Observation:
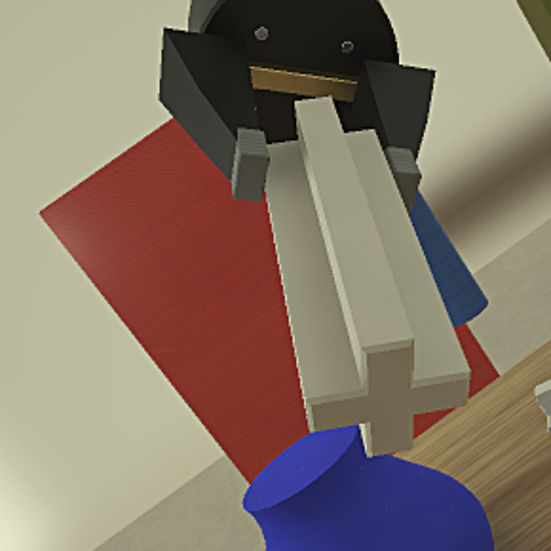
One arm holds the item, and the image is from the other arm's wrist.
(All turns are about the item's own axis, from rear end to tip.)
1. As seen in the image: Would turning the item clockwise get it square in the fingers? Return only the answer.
Yes
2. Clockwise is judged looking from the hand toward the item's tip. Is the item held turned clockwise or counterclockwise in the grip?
Clockwise
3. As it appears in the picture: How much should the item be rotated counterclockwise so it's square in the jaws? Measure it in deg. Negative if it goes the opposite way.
-17
